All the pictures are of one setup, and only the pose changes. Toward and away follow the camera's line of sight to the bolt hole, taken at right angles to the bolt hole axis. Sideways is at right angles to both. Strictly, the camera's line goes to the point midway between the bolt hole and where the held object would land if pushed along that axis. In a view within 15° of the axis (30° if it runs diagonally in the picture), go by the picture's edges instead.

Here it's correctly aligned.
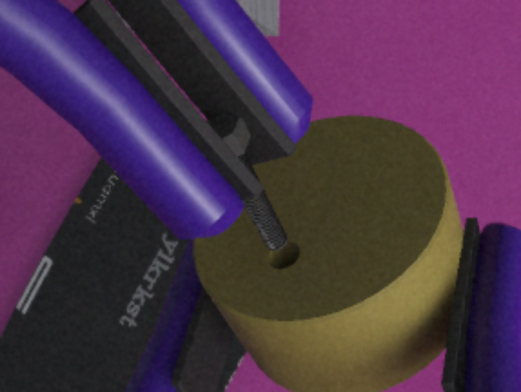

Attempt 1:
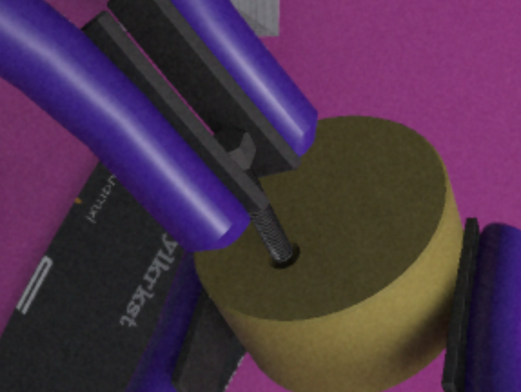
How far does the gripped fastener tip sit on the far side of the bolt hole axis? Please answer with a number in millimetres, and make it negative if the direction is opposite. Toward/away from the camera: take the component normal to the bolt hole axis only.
-0.1
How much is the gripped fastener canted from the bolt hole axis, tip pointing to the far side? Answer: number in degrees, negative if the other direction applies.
0
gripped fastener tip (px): (282,253)

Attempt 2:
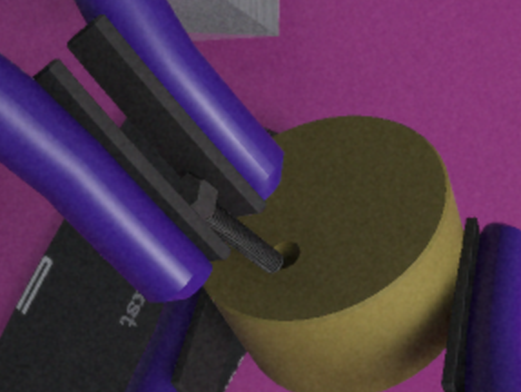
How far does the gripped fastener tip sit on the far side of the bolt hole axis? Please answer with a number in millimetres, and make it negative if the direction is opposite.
-0.8
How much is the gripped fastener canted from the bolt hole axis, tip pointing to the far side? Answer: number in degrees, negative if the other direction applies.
8
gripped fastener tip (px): (273,262)
